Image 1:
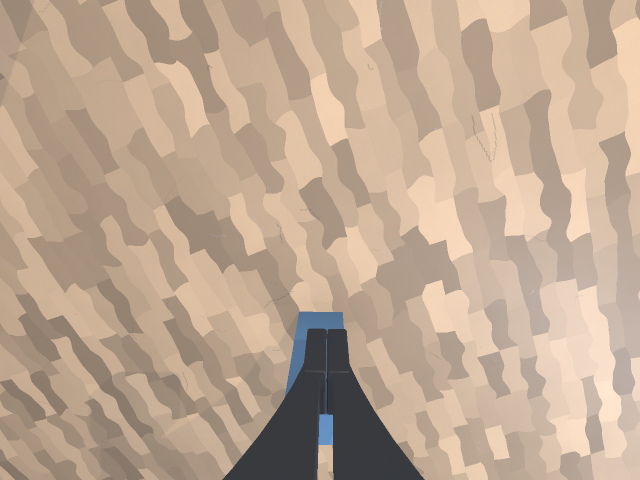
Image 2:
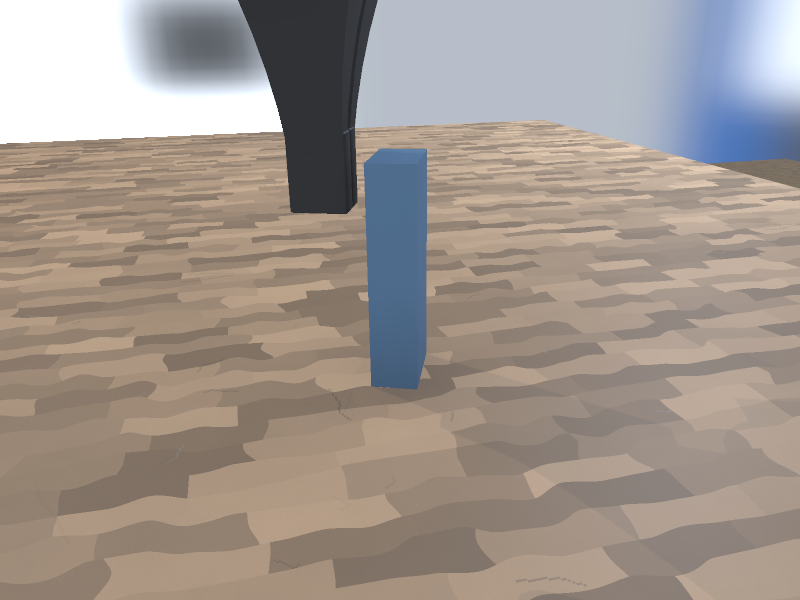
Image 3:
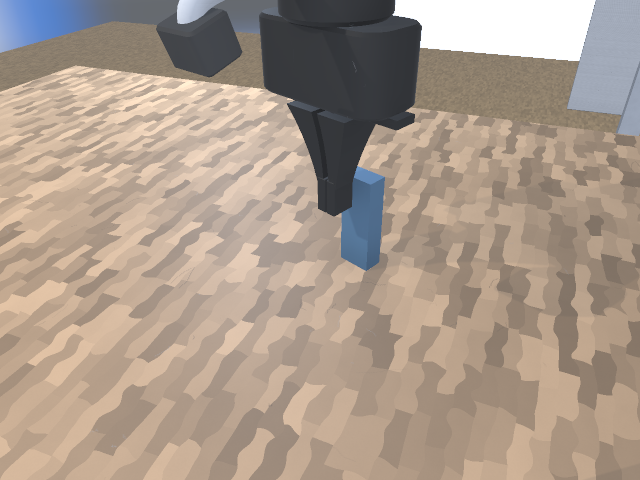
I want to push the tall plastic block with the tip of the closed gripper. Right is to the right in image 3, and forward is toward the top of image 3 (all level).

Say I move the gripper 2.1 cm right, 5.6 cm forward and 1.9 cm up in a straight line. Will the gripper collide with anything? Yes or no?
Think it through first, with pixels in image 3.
Path of the gripper's tip: (335, 207) to (358, 152)
Height above the table: 6.1 cm to 8.1 cm
After 1.0 cm, a finger hits the tall plastic block at (346, 192).
Answer: Yes
